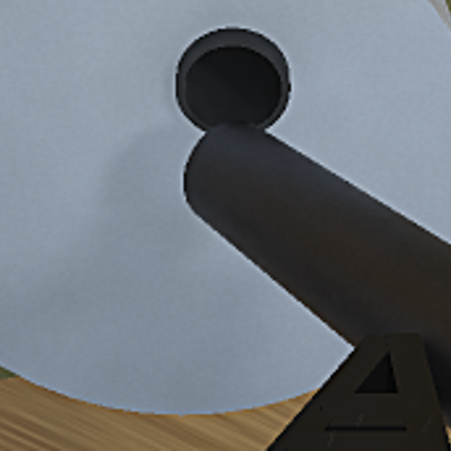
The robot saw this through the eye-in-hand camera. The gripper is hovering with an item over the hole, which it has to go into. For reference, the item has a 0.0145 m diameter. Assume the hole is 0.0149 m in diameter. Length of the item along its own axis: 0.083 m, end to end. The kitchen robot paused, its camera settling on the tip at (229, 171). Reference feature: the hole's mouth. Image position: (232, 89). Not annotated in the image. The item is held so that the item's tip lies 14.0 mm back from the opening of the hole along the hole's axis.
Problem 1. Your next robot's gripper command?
Tilt the item's rear end 30° left and 16° farther from the camera, pivoting on its tip. Move the item 0.0043 m closer to the camera. Then guide it straight in.
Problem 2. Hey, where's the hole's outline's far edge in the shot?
(231, 131)
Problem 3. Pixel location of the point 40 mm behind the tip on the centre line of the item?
(411, 302)
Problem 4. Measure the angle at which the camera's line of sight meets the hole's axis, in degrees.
33°
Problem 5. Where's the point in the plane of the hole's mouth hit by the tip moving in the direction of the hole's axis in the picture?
(231, 113)
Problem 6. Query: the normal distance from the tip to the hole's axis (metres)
0.0043 m
